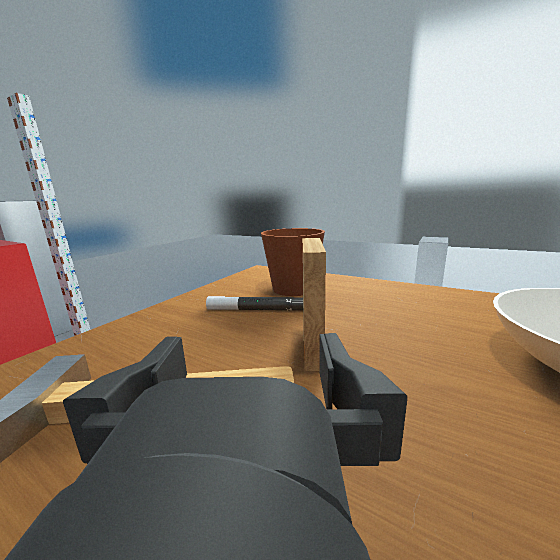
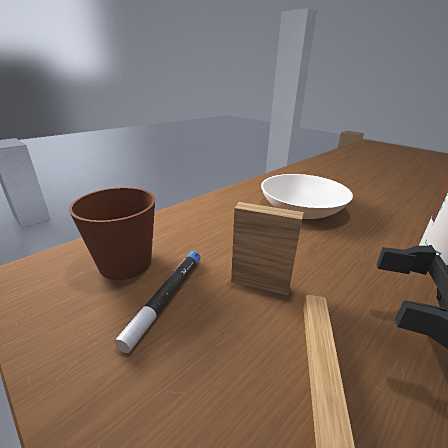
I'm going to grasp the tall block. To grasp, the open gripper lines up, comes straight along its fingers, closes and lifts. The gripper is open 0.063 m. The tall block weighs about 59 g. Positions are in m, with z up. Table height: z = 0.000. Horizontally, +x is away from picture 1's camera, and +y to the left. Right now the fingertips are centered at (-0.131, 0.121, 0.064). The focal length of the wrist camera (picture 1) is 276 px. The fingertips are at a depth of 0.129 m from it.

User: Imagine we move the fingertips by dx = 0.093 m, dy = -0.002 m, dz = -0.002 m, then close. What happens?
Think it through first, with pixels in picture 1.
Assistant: Open fingertips: (226, 292) and (305, 290)
Their height above the table: 0.062 m
Way in: a finger hits the tall block at (317, 310).
Answer: A finger hits the tall block on the way in.

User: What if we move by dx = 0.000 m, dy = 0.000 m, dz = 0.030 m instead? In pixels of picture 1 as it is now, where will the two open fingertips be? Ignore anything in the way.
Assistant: (175, 295) and (319, 291)

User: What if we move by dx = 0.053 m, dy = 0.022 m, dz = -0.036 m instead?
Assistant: (184, 359) and (275, 357)

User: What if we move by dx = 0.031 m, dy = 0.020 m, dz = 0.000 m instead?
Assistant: (167, 326) and (276, 324)

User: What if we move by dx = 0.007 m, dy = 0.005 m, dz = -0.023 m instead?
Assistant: (185, 387) and (307, 385)

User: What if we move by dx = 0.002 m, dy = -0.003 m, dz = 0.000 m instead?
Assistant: (192, 354) and (325, 352)

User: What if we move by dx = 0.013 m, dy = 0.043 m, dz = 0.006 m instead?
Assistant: (108, 332) and (230, 330)

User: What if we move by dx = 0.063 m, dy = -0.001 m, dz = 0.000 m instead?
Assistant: (217, 304) and (308, 302)
